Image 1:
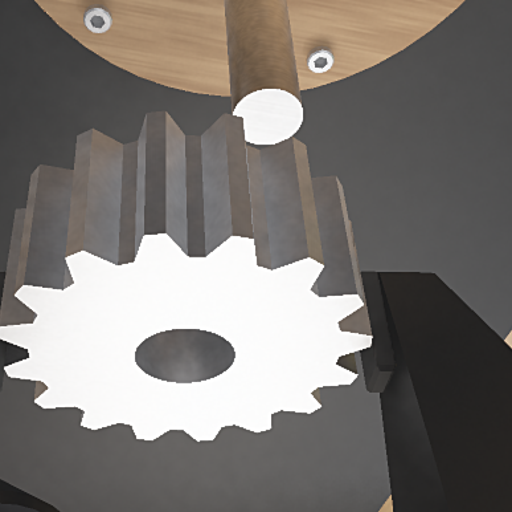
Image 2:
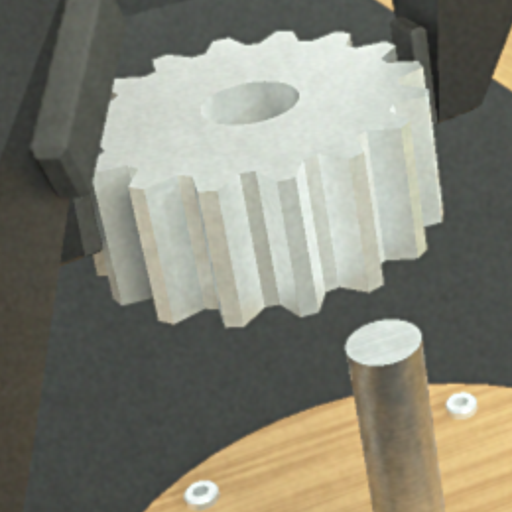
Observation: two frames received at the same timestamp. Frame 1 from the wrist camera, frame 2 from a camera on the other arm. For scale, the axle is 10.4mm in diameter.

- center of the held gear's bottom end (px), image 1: [182, 242]
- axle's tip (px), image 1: [267, 117]
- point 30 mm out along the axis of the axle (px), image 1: [285, 278]
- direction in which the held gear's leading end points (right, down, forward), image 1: [-0.02, -0.81, 0.58]
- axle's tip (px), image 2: [383, 342]
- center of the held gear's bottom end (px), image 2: [272, 226]
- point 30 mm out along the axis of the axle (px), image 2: [354, 150]
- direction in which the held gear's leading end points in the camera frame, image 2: [0.07, 0.91, 0.42]
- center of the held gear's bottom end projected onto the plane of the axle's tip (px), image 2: [301, 381]
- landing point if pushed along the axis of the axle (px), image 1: [181, 118]
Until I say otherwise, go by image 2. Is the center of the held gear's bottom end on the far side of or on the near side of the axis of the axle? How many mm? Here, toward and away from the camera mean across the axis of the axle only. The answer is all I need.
near side, 5.1 mm
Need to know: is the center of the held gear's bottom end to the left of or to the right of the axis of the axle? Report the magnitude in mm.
left, 11.6 mm
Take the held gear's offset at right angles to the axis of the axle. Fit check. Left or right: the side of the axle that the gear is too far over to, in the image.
Left
